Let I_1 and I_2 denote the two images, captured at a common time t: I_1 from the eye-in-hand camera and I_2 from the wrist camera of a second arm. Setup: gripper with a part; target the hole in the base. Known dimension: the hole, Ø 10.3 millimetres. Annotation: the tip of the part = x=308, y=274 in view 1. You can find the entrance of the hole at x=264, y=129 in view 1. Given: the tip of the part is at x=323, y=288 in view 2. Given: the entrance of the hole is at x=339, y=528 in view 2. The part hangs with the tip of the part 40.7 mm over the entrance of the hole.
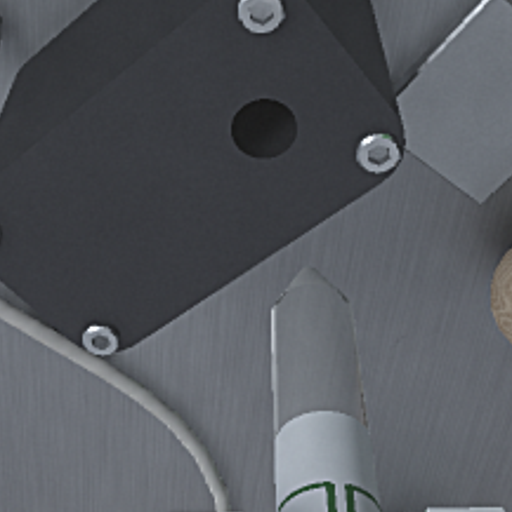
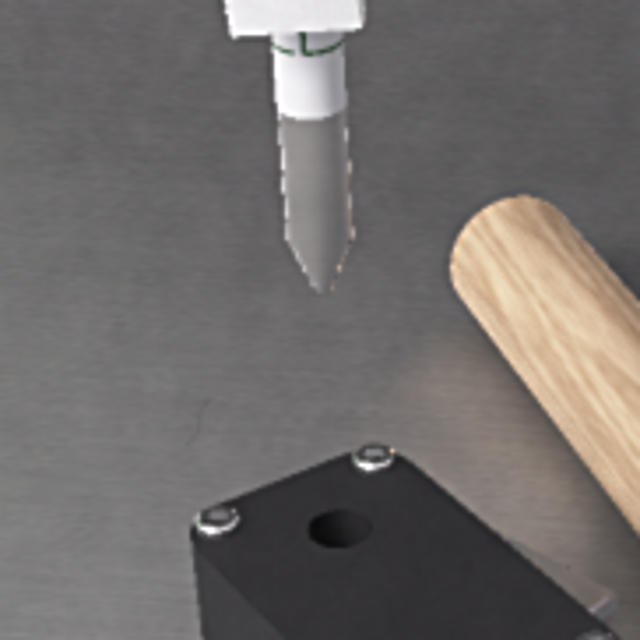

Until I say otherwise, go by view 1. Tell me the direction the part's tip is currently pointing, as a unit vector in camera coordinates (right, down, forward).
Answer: [0.04, -0.63, 0.78]

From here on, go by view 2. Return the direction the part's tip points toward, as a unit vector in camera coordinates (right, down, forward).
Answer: [0.01, 0.82, 0.57]

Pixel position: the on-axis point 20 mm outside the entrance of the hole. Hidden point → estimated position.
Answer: x=333, y=422

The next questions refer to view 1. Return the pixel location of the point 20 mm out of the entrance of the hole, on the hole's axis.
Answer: x=266, y=195

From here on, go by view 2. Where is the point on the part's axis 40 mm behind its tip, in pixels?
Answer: x=307, y=37

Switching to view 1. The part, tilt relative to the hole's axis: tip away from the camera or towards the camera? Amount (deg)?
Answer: 0 degrees

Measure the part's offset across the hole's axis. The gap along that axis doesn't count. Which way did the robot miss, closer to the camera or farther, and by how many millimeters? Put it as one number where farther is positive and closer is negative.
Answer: -0.6 mm

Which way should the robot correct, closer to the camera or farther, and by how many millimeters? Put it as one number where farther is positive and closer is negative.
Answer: +0.6 mm

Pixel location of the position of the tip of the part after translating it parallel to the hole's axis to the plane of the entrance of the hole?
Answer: x=296, y=123

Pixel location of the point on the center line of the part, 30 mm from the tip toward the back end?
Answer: x=322, y=445

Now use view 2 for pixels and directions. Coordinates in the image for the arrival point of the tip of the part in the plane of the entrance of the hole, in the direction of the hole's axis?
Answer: x=337, y=510

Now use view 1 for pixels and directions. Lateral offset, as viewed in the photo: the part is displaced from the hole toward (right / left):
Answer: Right

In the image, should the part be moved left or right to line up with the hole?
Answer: Left
